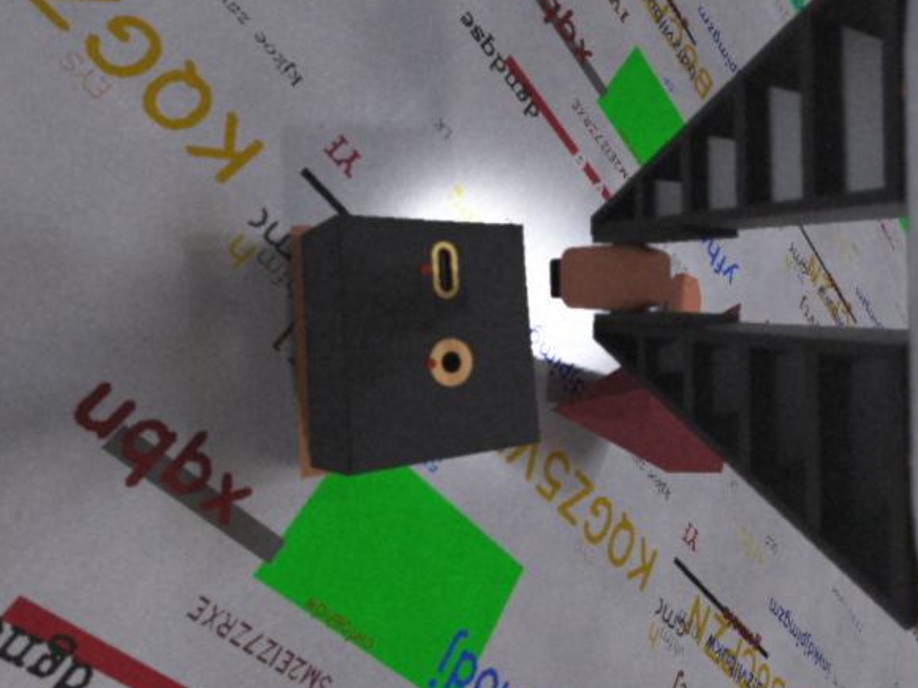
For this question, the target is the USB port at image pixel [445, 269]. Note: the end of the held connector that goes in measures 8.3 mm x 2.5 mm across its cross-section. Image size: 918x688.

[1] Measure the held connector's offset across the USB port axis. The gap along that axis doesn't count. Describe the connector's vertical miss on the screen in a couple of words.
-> Too far down
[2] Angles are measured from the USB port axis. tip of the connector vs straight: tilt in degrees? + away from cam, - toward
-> +3°
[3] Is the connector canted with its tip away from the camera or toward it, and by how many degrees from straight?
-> Tip away from the camera, 3°
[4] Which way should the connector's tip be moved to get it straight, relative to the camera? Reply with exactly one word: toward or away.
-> toward
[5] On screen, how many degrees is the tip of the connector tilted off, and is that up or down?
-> 7°, up
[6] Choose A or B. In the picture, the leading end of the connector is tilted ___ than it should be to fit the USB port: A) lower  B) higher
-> B
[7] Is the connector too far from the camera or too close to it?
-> Too far from the camera, by 16.4 mm.
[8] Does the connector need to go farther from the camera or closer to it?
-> Closer to the camera, by 16.4 mm.
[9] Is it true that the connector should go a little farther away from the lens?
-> No
